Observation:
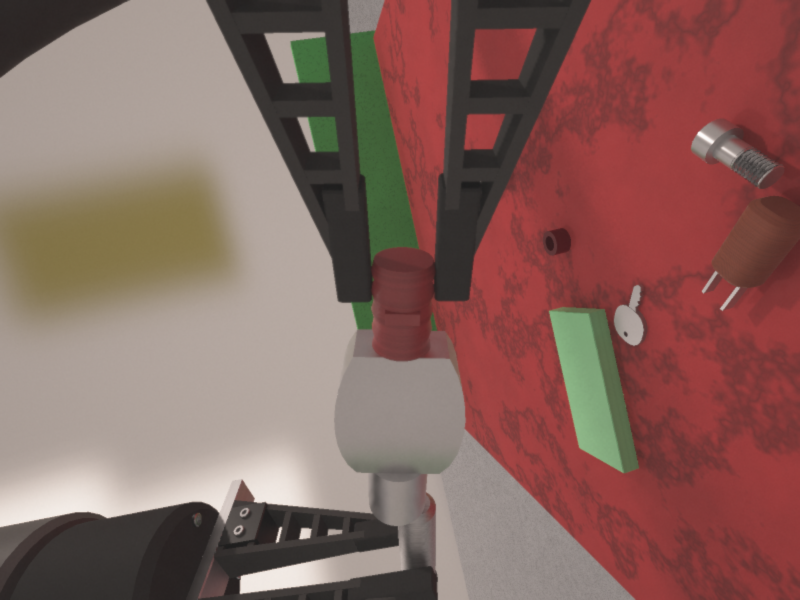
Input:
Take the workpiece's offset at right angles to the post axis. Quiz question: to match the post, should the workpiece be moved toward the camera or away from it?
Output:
Away from it

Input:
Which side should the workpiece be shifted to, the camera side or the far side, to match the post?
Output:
The far side, 0.7 mm.

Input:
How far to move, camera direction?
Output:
0.7 mm away from the camera.

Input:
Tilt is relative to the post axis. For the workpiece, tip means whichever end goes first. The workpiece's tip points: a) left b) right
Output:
a

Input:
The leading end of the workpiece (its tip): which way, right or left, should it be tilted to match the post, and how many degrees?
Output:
Right, 3.2°

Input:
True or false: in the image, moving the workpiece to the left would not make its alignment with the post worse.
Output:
False

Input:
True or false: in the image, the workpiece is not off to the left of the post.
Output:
False

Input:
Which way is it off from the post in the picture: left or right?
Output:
Left
